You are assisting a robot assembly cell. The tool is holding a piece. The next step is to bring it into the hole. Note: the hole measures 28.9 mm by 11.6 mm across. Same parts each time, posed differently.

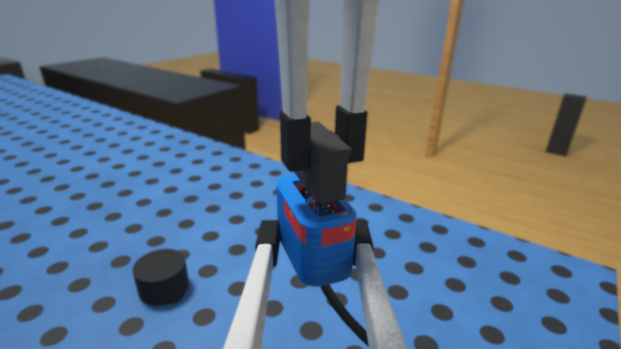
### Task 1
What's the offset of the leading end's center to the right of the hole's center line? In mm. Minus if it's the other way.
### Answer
0
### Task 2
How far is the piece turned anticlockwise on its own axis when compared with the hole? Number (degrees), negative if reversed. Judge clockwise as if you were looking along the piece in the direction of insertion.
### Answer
0.0
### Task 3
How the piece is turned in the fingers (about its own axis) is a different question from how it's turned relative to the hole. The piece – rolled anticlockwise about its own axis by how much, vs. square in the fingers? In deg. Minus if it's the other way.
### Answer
0.0
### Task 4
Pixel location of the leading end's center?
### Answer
[317, 184]
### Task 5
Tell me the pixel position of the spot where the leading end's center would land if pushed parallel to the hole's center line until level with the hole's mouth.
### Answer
[317, 195]

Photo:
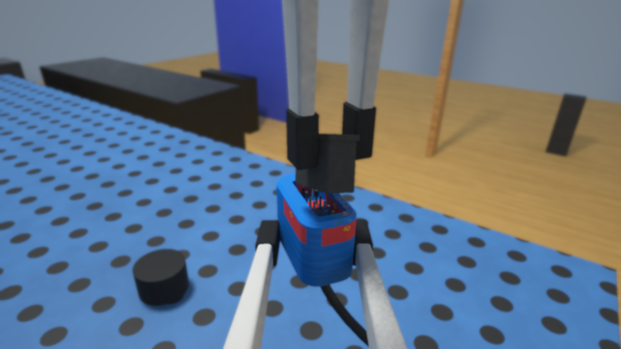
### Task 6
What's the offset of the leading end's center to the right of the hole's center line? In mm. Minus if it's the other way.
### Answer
2
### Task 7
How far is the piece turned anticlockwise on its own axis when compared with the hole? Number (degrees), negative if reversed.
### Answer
3.1
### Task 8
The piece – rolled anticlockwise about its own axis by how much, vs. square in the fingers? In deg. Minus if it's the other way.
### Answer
1.5
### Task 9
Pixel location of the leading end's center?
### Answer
[322, 187]
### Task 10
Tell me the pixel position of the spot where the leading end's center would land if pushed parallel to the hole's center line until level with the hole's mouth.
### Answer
[322, 202]

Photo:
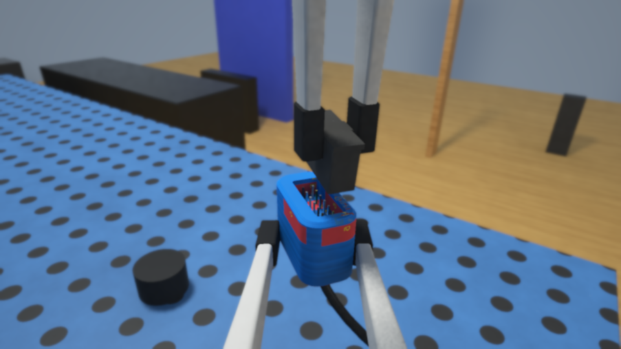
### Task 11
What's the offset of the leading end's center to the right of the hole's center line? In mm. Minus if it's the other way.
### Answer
3
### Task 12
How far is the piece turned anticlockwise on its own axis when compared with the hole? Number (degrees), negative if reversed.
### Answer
0.0
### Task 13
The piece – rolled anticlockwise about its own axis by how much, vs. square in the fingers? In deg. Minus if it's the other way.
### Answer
-0.1
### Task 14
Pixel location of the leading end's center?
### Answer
[327, 172]
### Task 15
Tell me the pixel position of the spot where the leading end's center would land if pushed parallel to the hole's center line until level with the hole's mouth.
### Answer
[326, 189]
